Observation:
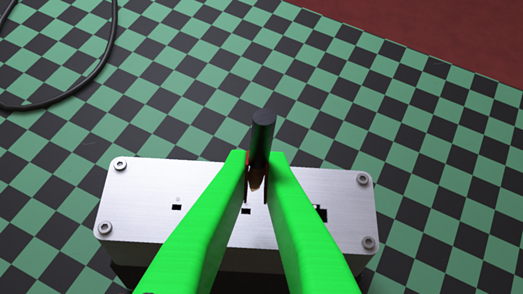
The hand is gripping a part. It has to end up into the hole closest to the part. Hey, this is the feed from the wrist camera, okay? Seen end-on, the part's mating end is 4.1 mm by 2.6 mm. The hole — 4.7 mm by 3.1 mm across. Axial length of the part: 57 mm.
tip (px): [254, 189]
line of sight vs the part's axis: 26°
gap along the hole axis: 19.3 mm
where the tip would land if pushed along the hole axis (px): [252, 207]
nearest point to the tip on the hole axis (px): [246, 193]
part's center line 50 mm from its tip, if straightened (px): [259, 126]
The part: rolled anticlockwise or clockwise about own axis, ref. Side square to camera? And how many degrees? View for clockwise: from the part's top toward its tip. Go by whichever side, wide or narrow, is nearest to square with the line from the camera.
Unclear from this view: somewhere between 6° anticlockwise and 36° anticlockwise. I'd look again from closer, or from another side.
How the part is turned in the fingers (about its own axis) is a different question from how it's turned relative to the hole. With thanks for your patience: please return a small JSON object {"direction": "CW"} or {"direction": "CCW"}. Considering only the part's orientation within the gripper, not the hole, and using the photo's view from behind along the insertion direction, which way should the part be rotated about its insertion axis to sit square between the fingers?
{"direction": "CW"}
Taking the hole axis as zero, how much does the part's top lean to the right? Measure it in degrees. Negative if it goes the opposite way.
2
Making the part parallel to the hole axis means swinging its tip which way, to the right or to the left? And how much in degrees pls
right, 2°
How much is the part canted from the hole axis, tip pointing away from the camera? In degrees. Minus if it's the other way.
1
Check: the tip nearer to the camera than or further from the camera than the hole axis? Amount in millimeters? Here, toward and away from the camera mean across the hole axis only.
further, 2.0 mm
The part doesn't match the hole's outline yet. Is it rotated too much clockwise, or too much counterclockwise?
It's rotated too much counterclockwise.
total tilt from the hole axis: 2°
